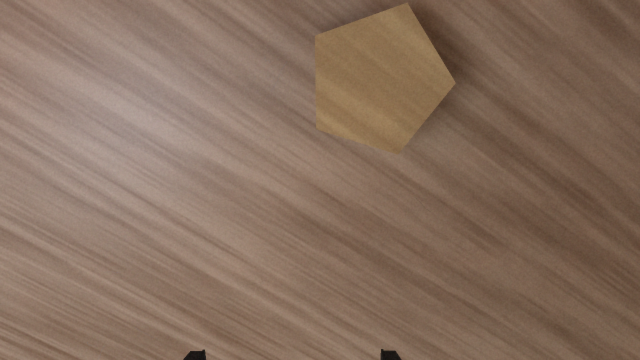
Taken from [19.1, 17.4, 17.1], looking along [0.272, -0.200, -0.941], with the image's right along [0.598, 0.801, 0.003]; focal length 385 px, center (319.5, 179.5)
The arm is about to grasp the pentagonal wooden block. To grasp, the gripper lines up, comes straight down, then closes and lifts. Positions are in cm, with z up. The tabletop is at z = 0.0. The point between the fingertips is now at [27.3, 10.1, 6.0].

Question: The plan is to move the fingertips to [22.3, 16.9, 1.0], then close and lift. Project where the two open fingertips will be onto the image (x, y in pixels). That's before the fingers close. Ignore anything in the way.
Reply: [278, 117] and [431, 116]

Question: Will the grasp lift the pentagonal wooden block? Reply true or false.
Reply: true

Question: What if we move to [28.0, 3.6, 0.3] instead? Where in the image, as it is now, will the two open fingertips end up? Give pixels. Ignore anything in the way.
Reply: [154, 342] and [272, 342]
